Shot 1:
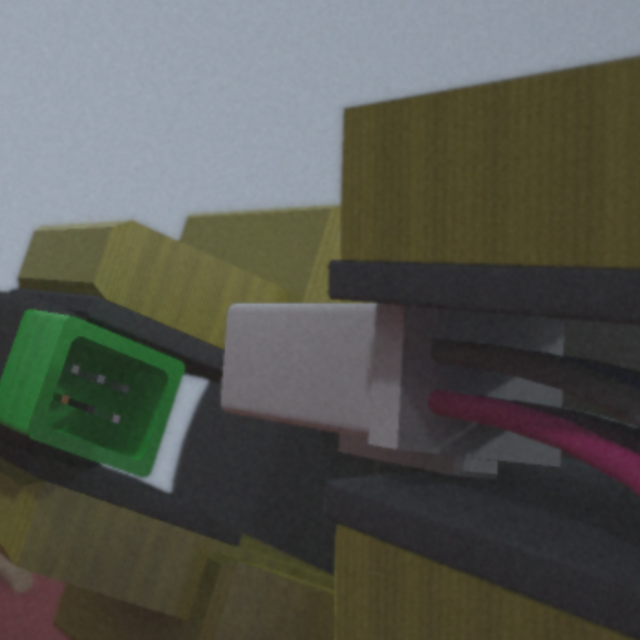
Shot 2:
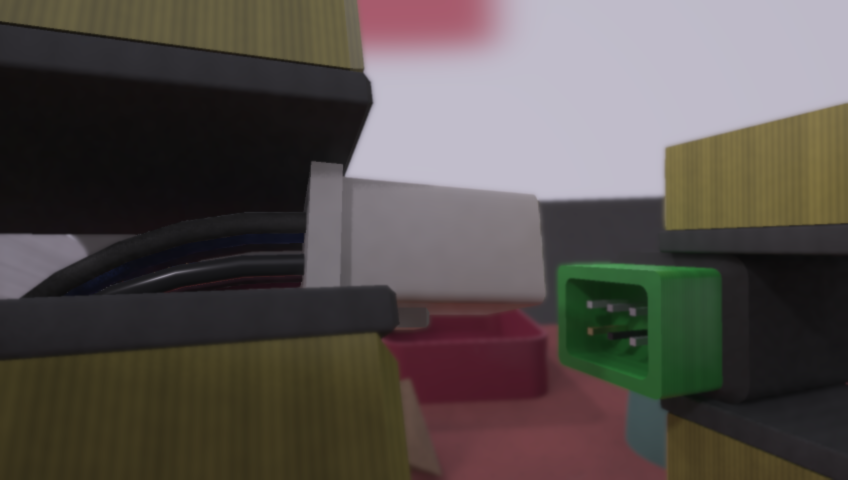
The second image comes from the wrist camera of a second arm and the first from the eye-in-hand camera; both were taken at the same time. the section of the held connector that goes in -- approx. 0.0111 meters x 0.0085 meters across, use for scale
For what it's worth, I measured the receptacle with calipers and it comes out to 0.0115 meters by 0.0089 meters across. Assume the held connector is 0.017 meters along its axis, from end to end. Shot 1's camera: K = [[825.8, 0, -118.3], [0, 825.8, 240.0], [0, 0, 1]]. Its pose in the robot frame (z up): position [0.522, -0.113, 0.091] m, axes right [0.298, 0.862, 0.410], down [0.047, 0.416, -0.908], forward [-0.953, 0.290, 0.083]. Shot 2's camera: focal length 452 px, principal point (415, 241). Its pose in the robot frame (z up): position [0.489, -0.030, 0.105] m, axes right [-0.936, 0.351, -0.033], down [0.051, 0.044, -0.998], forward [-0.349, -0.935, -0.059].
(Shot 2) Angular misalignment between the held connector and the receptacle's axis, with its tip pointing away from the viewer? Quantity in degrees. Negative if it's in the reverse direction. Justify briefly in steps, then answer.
If it were straight, the held connector would be seen about 58° from end-on
It's seen about 62° from end-on
Its tail end leans 62 - 58 = 4° away from the viewer, so its tip points toward the viewer
=> -4
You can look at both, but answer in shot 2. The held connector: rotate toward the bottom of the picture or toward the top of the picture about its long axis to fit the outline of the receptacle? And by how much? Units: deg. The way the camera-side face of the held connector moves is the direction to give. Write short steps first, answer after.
Across its tip, its midline runs from (506, 212) to (512, 310)
Matched to the receptacle, that would run from (511, 210) to (507, 310)
So it's rolled about 13° toward the top of the picture
=> down, 13 degrees
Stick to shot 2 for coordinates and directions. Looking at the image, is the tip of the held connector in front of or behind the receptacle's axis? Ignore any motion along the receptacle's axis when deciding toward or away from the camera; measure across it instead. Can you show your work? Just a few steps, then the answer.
Shot 2: tip at (509, 260), receptacle at (602, 323)
Shot 1: tip at (280, 364), receptacle at (109, 398)
Let g be the gap along the axis, d the offset away from shot 2's camera, and s the offset downward in shot 2
s ≈ -6.3 mm
In shot 2 it looks 6.4 mm out along the axis: 0.74 g + 0.67 d + 0.06 s = 6.4
In shot 1 it looks 11.9 mm out along the axis: 0.58 g - 0.81 d + 0.07 s = 11.9
Solving: g = 13.9 mm, d = -5.3 mm
=> in front
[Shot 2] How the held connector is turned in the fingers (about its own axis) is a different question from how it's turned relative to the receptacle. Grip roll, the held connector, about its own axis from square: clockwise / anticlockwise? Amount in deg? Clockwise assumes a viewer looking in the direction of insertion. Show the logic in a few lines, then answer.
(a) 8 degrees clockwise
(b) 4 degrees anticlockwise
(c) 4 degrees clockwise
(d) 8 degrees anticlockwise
Across its tip, its midline runs from (506, 212) to (512, 310)
Square in the fingers, that would run from (503, 214) to (515, 309)
So it's rolled about 8° clockwise
=> a
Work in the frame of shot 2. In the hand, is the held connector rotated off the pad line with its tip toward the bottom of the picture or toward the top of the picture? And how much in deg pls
down, 4 degrees
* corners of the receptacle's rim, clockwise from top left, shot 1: (74, 333), (171, 373), (142, 462), (42, 425)
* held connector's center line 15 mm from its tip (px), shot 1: (454, 380)
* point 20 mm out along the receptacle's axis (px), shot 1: (272, 450)
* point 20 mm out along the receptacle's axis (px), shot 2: (424, 338)
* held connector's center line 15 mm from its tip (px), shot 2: (329, 252)
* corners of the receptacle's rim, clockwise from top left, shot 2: (565, 277), (647, 285), (648, 382), (566, 354)
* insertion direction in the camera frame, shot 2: [0.94, 0.00, 0.35]
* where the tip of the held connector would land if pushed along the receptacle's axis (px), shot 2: (635, 257)
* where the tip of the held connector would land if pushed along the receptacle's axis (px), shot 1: (168, 343)
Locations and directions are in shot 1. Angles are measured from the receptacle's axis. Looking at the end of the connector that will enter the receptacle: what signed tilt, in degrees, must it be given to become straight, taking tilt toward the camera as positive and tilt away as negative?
4°
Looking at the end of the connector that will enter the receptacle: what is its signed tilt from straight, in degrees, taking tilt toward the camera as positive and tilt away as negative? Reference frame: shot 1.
-4°
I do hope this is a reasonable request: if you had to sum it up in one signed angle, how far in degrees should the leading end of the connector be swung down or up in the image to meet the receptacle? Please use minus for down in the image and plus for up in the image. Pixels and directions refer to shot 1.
+4°
